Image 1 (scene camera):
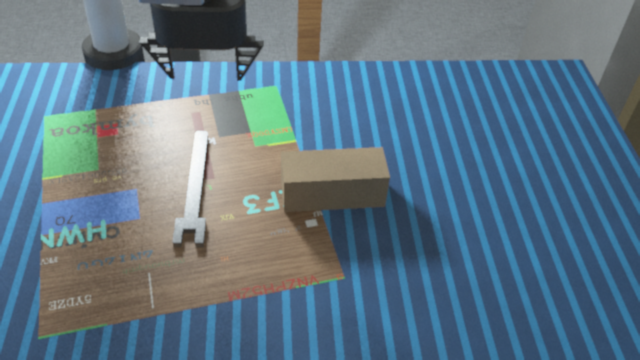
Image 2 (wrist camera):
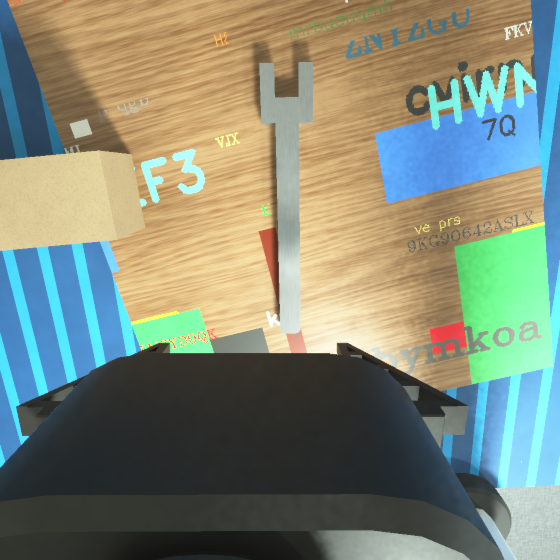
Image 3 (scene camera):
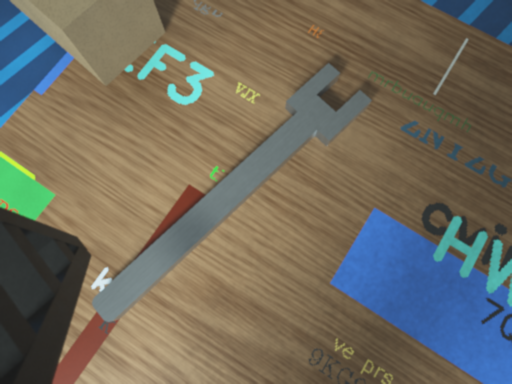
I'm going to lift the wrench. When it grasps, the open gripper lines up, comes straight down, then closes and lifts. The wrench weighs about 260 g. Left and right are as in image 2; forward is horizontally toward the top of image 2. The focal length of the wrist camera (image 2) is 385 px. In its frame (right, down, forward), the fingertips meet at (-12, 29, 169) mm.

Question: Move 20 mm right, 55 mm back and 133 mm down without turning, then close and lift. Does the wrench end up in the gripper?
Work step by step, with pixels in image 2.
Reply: Open fingertips: (244, 336) and (334, 336)
Their height above the table: 4 mm
Way in: clear.
Between the pads: nothing. They close 3 mm to the side of it.
Answer: No
